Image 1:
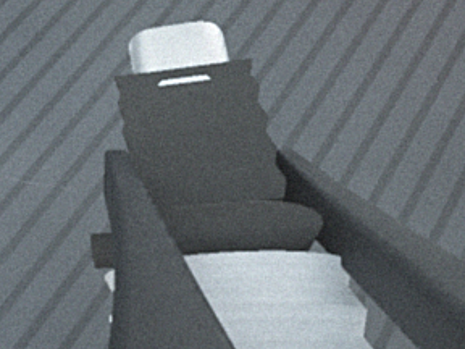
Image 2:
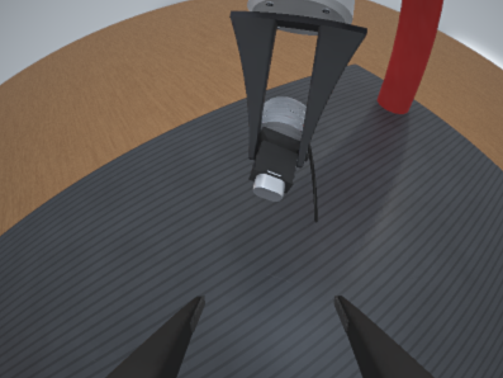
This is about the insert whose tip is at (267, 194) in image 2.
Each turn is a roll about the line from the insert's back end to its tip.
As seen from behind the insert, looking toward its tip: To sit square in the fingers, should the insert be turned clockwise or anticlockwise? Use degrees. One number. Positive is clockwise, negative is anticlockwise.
18
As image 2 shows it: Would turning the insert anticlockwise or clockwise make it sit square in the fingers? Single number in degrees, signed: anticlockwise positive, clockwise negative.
18
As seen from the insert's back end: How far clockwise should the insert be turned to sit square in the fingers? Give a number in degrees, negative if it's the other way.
18
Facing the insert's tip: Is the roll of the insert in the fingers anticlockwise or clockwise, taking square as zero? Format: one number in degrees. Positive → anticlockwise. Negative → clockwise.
-18
